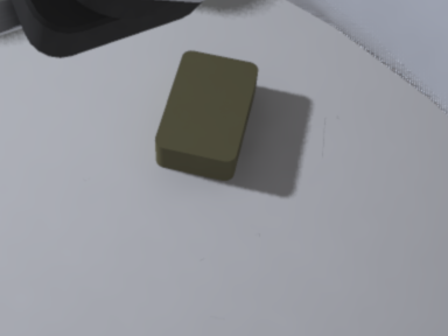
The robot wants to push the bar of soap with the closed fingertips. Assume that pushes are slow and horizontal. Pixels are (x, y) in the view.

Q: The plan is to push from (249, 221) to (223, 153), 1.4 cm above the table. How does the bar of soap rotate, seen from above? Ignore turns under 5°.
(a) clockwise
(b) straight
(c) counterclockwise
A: b
